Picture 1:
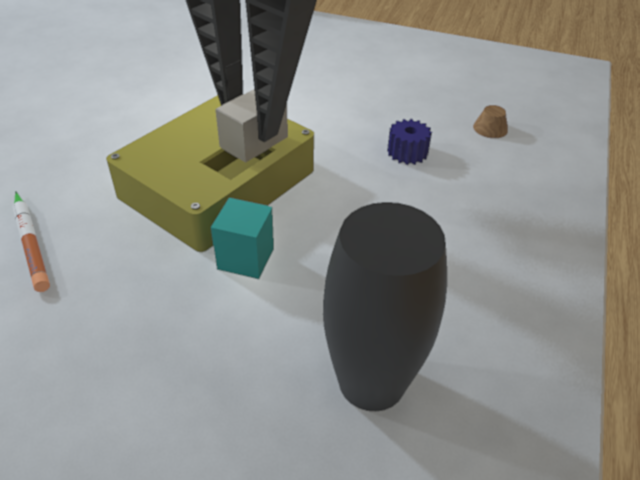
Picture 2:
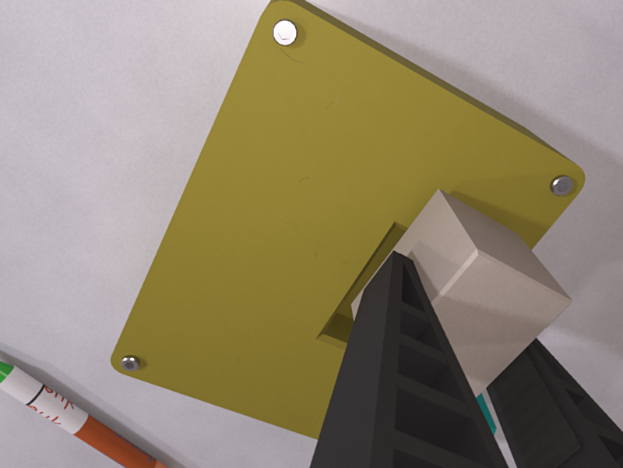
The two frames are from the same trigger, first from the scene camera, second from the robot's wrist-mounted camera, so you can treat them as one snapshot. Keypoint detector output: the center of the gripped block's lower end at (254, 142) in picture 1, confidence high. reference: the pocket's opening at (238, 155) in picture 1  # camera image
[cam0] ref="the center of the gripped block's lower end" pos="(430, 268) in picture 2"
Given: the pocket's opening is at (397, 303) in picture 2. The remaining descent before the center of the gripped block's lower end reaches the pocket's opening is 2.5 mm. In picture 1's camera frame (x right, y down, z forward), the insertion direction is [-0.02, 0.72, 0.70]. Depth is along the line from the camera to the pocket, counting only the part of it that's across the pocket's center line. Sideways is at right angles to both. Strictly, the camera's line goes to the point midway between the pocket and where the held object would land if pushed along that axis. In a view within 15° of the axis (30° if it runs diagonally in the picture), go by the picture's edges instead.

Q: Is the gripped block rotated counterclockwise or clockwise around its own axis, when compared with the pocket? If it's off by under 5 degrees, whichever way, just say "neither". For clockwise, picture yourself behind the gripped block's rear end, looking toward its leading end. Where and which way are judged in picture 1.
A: neither
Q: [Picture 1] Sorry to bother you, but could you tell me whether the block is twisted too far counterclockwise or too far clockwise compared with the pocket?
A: Clockwise
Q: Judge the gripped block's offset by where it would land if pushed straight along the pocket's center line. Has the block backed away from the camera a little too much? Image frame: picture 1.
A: Yes
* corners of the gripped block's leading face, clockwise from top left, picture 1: (221, 147), (261, 124), (286, 137), (245, 162)
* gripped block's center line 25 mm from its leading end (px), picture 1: (251, 108)
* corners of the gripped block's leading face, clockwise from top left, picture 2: (438, 190), (512, 233), (424, 334), (354, 301)
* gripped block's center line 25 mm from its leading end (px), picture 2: (460, 335)
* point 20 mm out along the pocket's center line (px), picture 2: (413, 356)
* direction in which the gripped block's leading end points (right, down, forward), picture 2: [-0.03, -0.48, 0.88]
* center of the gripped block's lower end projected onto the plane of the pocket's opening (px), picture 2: (428, 263)
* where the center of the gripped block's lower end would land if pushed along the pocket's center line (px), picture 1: (254, 146)
